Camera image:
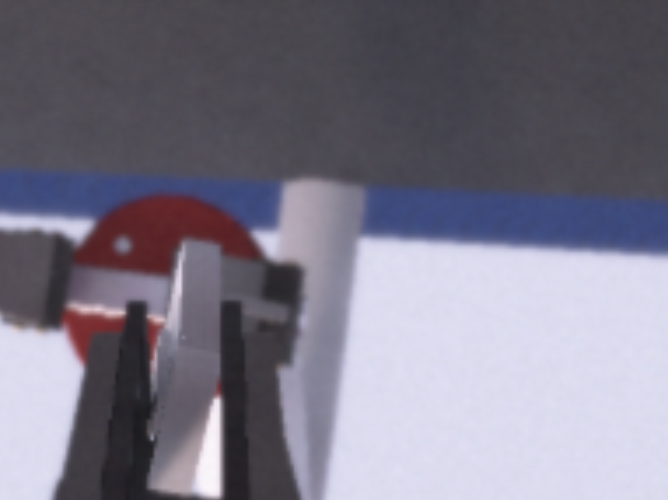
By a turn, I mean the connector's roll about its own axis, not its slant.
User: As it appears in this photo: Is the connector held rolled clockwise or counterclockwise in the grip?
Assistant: Clockwise

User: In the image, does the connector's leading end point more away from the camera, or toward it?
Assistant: Away

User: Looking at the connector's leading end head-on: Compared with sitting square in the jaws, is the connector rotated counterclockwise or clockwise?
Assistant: Counterclockwise
